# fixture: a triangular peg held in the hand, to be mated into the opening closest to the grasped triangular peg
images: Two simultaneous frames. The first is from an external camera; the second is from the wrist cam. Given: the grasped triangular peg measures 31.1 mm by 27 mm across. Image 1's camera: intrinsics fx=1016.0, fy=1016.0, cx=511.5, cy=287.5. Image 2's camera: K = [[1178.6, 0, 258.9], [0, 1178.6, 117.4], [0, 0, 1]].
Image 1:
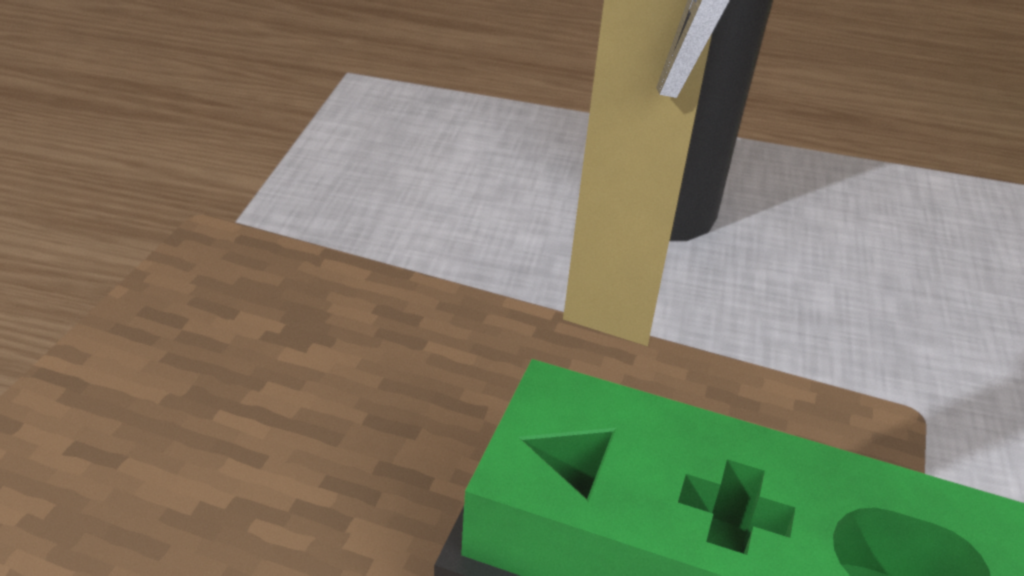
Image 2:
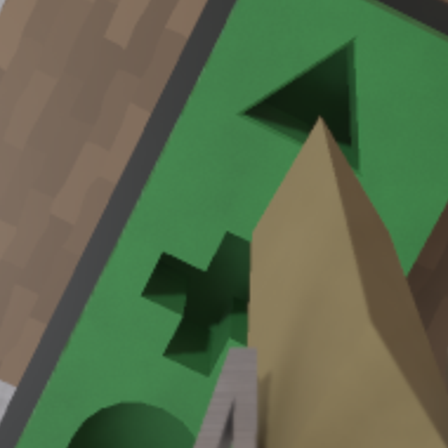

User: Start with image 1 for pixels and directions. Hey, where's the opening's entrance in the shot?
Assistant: [574, 454]

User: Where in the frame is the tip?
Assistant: [612, 317]

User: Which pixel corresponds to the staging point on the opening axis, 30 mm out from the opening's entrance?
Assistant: [582, 402]

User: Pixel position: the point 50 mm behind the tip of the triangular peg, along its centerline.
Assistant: [632, 200]

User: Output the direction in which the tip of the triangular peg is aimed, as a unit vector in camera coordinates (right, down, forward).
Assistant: [-0.07, 0.77, 0.64]

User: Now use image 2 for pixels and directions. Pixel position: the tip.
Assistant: [320, 194]

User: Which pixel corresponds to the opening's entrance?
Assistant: [318, 109]

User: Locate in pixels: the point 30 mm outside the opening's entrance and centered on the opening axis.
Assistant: [323, 130]

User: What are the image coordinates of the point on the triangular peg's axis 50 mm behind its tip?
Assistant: [333, 263]

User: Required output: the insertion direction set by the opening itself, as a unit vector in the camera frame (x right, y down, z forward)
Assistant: [0.01, -0.19, 0.98]

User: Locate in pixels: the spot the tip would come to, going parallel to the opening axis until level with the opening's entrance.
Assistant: [308, 127]

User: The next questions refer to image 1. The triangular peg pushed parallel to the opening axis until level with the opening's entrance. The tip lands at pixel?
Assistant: [588, 459]

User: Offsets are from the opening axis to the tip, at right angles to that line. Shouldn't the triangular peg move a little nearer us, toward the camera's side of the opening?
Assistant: No

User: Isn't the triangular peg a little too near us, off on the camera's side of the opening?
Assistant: Yes

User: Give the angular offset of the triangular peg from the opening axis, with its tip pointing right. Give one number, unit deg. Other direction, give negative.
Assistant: 0

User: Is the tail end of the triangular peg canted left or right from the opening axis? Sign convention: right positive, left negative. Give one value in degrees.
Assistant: 0

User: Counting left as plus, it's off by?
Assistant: -5.9 mm

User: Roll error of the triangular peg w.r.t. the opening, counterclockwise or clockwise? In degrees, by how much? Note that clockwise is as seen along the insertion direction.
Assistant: Counterclockwise, 27 deg
